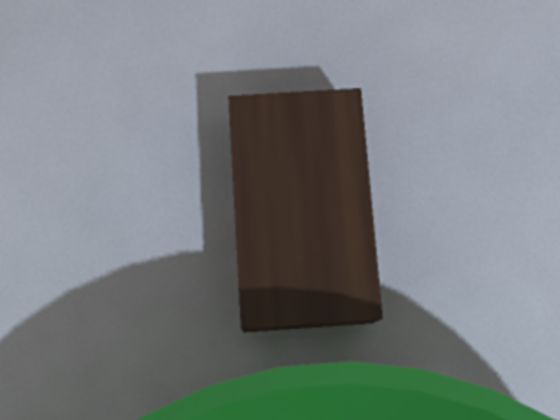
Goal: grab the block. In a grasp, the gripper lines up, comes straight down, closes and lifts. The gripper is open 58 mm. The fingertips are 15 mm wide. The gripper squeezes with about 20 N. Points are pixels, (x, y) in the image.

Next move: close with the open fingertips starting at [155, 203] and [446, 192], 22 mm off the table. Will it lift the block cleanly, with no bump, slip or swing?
No.
